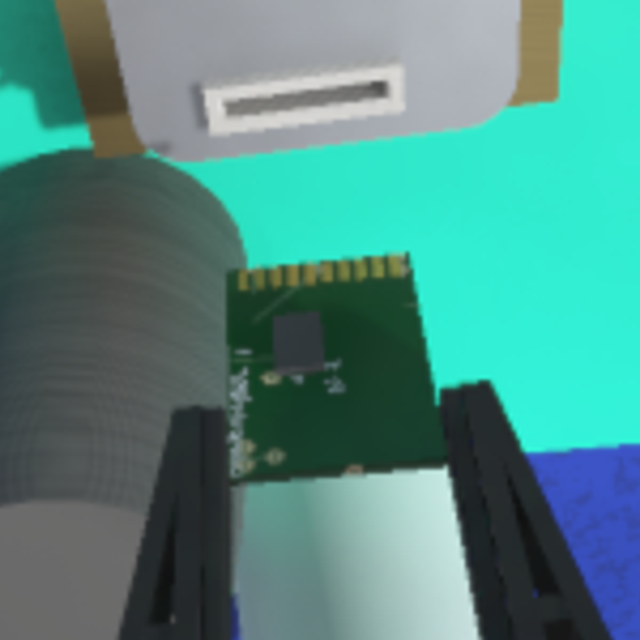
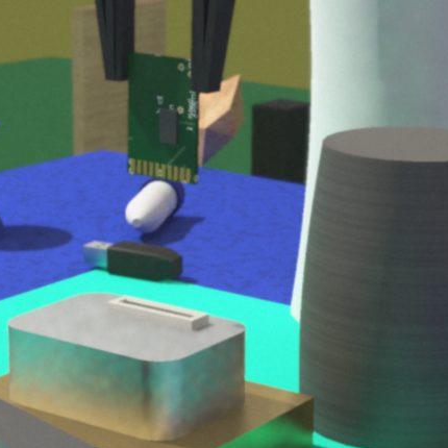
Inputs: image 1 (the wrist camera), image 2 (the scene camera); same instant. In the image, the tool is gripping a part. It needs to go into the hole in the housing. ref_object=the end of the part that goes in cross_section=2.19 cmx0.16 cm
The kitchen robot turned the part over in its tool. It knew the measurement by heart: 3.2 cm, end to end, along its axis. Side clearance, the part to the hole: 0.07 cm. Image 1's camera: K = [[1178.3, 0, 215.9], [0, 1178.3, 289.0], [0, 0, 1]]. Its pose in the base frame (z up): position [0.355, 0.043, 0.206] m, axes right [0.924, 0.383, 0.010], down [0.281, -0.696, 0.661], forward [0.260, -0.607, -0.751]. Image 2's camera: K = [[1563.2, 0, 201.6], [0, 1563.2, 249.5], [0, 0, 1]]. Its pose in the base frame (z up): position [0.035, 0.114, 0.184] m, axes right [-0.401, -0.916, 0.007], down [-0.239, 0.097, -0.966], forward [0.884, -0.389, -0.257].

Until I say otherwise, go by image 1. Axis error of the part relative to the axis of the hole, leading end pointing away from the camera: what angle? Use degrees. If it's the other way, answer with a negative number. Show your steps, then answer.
Leading end at (317,265)
30 mm back along its center line: (336,458)
If it were straight, that would be at (339,456)
The difference has a component of 1.3 px farther from the camera
At about 6.45 px/mm, that's 1.3 / 6.45 = 0.2 mm
Its rear end leans asin(0.2 / 30) = 0° that way
So: 0
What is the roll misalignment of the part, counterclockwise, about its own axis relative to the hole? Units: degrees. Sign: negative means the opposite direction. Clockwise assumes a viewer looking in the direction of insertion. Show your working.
Across its leading end, its midline runs from (227,274) to (409,256)
Matched to the hole, that would run from (227,275) to (409,255)
So it's rolled about 1° clockwise
So: -1
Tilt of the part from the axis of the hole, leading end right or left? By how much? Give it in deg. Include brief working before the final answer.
Leading end at (317,265)
30 mm back along its center line: (336,458)
If it were straight, that would be at (339,456)
The difference has a component of 3.5 px left
At about 9.91 px/mm, that's 3.5 / 9.91 = 0.4 mm
Its rear end leans asin(0.4 / 30) = 1° that way, so its leading end points right
So: 1° right
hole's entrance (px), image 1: (304,101)
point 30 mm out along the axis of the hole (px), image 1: (320,233)
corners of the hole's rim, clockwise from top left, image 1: (222,102), (386,81), (387,99), (225,120)
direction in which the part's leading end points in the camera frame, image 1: [0.00, -0.67, 0.75]
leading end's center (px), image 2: (162,178)
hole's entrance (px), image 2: (157,307)
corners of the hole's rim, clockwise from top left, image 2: (119,301), (126,298), (196,314), (189,317)
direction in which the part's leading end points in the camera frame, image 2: [-0.02, 0.97, 0.26]
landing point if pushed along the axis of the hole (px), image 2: (162,307)
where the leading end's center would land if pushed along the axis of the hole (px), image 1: (299,107)
